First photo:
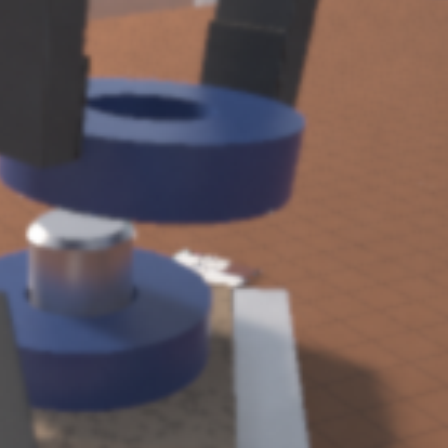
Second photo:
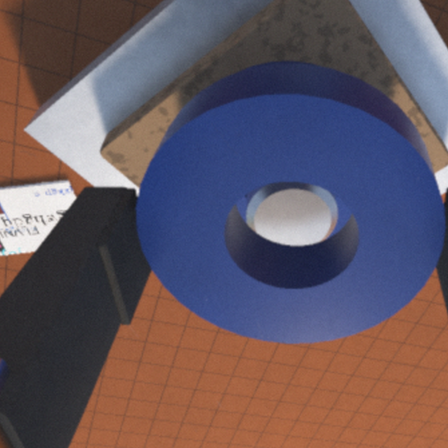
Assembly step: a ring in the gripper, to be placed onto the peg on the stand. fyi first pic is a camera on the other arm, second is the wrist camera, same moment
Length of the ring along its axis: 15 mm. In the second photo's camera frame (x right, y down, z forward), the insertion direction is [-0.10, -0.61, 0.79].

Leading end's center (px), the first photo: [140, 179]
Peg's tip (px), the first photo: [81, 222]
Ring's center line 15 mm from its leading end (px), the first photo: [149, 108]
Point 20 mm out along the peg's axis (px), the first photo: [81, 137]
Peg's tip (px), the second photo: [292, 221]
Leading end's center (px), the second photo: [295, 197]
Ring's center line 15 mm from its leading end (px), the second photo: [291, 238]
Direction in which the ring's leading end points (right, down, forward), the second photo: [0.00, -0.58, 0.81]
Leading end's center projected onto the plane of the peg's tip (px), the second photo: [292, 164]
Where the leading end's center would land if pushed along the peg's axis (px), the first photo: [138, 240]
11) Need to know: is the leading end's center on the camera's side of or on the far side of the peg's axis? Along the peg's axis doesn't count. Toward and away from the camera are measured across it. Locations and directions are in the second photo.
Camera's side
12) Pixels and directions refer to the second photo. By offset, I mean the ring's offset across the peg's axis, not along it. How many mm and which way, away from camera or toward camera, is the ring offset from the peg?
17.3 mm toward the camera.
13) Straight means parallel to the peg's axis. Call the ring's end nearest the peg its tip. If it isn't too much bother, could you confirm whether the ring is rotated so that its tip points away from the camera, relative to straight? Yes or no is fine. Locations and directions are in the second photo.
Yes
